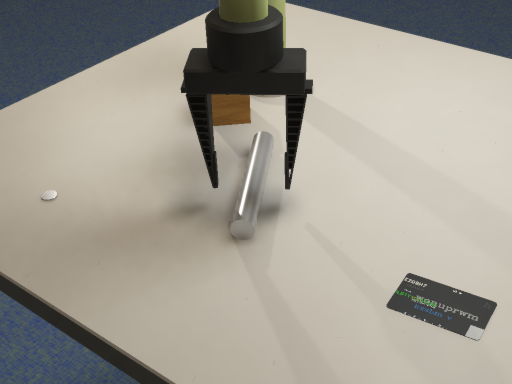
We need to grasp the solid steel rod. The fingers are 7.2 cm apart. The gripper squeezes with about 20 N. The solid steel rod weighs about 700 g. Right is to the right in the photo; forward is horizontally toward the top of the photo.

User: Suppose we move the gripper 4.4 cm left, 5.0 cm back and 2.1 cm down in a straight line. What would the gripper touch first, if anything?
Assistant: The solid steel rod
